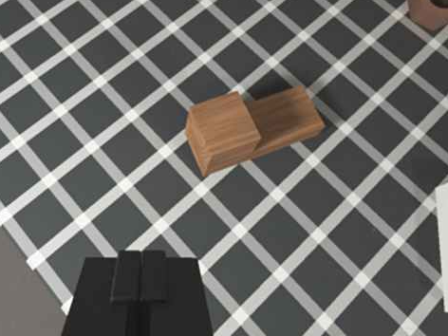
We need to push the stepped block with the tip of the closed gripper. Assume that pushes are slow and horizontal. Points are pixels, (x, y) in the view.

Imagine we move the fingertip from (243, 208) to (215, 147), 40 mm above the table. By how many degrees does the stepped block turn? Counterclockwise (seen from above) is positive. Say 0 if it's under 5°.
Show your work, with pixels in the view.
In the view, it goes mostly up.
The center of mass is at (241, 130). Projected to the push's height, it's at (248, 116).
The push's line passes left of the center of mass.
Pushing up, left of the center of mass, turns it clockwise.
Answer: -14
